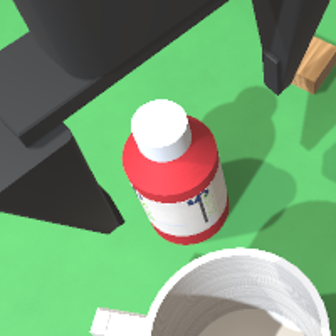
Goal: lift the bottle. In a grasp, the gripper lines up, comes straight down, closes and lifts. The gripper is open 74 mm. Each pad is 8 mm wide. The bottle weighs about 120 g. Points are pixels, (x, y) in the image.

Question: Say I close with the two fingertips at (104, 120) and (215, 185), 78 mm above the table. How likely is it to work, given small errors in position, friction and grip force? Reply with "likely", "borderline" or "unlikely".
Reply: likely
